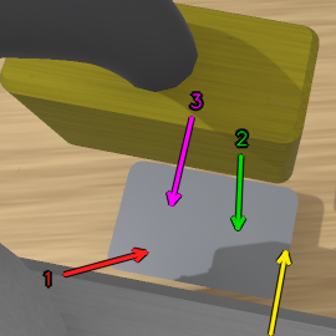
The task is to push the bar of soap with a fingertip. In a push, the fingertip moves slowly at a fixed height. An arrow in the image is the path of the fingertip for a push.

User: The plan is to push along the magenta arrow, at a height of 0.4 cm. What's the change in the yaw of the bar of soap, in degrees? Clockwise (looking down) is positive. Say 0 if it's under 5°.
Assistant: -18

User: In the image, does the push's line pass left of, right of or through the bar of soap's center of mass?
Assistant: Left of it

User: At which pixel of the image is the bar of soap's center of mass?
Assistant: (208, 232)

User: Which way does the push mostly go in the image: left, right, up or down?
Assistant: down

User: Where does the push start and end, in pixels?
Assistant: From (191, 118) to (171, 203)
